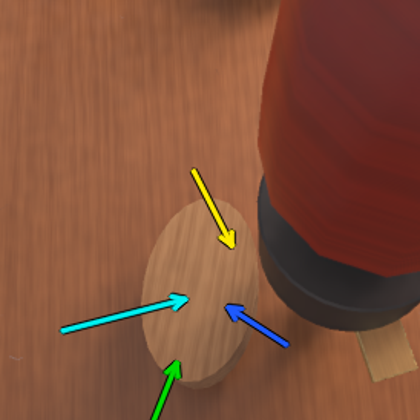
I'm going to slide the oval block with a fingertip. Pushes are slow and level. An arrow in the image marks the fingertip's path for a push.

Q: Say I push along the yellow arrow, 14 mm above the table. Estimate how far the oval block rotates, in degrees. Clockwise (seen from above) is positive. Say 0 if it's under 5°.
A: 16
